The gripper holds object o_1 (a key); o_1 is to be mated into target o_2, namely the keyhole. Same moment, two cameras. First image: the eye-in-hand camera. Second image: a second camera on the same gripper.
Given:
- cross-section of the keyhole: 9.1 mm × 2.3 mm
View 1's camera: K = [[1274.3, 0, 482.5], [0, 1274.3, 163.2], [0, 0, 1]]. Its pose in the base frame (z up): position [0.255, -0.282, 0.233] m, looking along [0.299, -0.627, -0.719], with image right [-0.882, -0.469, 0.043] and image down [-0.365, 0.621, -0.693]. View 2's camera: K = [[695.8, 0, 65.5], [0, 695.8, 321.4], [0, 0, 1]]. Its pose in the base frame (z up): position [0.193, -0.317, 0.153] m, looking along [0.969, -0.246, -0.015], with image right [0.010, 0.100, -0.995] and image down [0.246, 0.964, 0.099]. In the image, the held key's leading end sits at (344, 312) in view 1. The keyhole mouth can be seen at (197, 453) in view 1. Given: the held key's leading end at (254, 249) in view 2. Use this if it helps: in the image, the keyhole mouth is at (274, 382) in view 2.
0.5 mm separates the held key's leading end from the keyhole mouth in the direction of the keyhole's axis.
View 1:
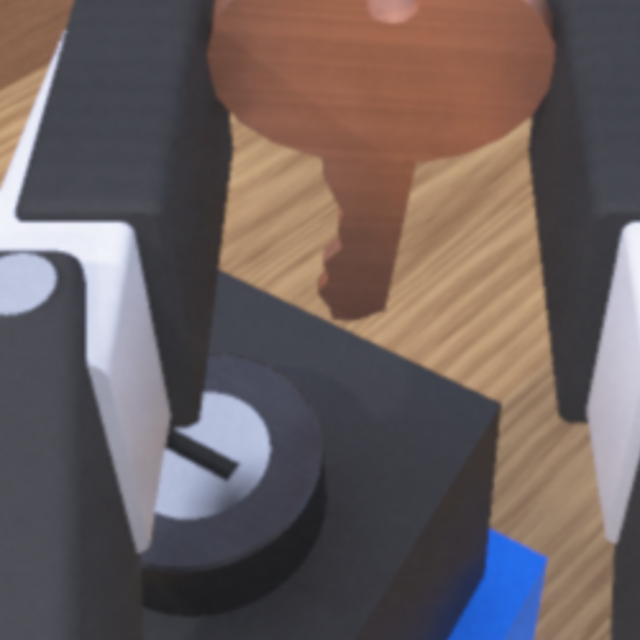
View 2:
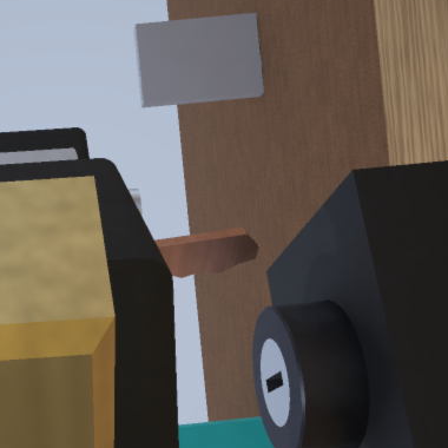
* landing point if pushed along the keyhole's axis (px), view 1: (344, 315)
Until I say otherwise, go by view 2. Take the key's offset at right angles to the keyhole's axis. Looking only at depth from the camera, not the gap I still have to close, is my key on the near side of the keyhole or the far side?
It's on the far side.
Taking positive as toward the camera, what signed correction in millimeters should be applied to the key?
+1.6 mm
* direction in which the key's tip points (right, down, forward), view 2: [0.96, -0.16, 0.23]
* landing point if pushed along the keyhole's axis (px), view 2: (257, 248)
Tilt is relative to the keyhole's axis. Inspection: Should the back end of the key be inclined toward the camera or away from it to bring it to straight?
The back end should be inclined 12° away from the camera.
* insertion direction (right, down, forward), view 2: [0.99, -0.10, 0.02]
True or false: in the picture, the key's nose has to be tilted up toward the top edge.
False
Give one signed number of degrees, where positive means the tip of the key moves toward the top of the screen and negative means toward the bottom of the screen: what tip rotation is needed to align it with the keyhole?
-4
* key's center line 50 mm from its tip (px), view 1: (385, 38)
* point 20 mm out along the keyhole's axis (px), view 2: (155, 394)
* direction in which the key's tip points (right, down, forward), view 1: [-0.16, 0.53, 0.83]
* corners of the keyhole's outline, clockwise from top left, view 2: (266, 379), (281, 370), (283, 384), (268, 393)
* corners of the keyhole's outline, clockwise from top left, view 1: (168, 425), (240, 464), (227, 481), (154, 443)
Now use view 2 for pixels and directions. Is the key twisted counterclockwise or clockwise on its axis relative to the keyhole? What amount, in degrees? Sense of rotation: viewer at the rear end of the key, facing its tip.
counterclockwise, 31 degrees
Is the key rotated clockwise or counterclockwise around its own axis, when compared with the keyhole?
counterclockwise
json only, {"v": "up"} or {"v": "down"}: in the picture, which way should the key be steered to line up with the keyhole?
{"v": "down"}
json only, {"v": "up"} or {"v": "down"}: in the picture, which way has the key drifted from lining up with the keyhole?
{"v": "up"}
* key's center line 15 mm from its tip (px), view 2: (173, 261)
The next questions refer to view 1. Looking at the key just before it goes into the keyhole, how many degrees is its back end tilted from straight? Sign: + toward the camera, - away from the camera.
+12°
